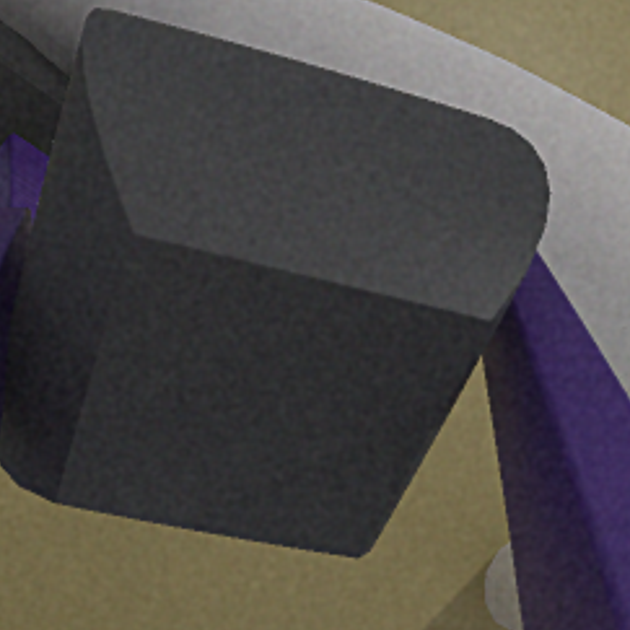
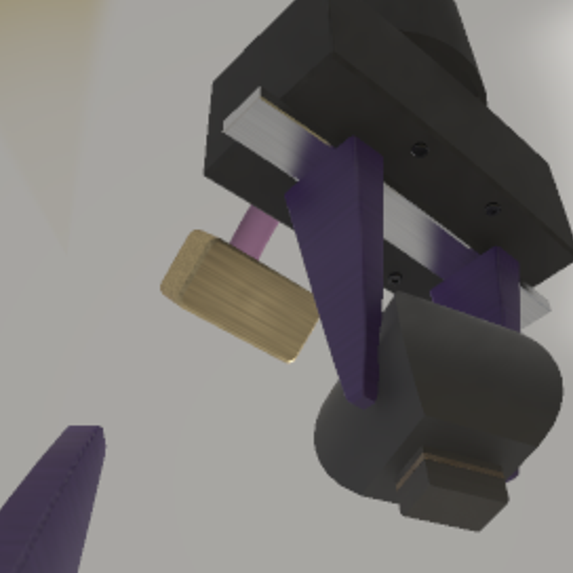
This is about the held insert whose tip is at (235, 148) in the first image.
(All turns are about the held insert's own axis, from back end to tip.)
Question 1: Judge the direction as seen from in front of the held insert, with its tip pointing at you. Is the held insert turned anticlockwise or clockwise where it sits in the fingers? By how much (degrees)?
17 degrees anticlockwise

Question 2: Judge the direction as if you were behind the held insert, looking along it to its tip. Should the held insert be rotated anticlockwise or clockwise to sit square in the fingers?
Anticlockwise

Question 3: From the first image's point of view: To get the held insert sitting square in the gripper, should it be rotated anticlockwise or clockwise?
Anticlockwise
